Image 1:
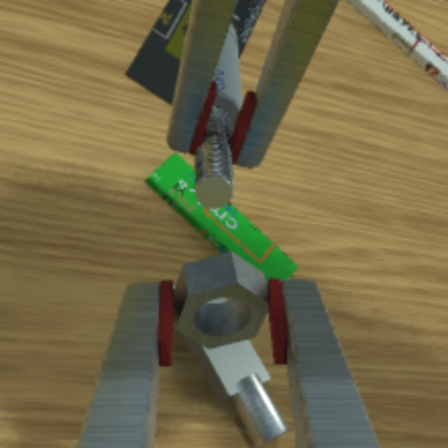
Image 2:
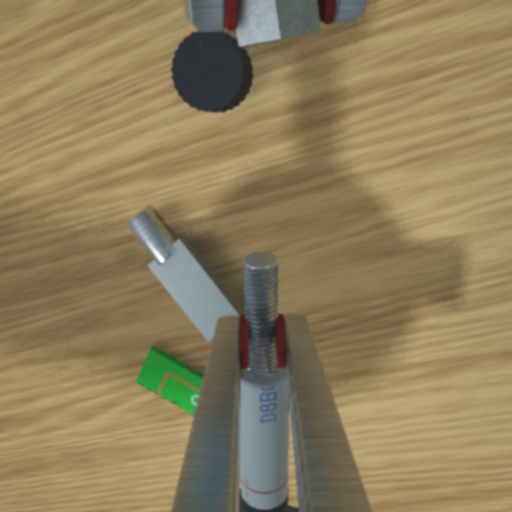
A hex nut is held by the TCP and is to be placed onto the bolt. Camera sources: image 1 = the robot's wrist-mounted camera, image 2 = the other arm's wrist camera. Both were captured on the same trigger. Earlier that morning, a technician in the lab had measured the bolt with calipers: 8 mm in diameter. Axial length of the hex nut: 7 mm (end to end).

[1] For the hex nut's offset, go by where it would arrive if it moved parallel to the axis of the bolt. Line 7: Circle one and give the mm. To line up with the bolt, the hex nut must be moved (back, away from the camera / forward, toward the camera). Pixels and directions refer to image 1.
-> Back, away from the camera, 12 mm
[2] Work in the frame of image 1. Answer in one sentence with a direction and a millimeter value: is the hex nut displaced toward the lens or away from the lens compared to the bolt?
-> It is displaced 12 mm toward the lens.
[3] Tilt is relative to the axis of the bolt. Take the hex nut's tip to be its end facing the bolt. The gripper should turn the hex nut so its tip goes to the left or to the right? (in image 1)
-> So the tip goes to the right.
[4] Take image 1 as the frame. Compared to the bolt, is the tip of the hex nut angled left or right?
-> Left.
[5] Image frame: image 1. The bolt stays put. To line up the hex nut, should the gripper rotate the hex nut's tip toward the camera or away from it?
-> Rotate the tip 9° away from the camera.
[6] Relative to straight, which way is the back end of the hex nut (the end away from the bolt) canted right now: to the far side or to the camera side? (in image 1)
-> Far side
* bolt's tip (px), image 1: [214, 193]
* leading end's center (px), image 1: [216, 284]
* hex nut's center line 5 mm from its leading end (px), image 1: [221, 308]
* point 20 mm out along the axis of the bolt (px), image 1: [215, 250]
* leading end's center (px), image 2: [278, 39]
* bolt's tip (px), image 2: [260, 259]
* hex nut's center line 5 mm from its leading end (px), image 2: [273, 4]
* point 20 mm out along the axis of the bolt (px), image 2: [259, 171]
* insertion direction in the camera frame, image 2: [0.02, 0.83, 0.56]
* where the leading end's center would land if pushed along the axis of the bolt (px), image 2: [278, 284]
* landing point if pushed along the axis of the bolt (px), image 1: [213, 141]
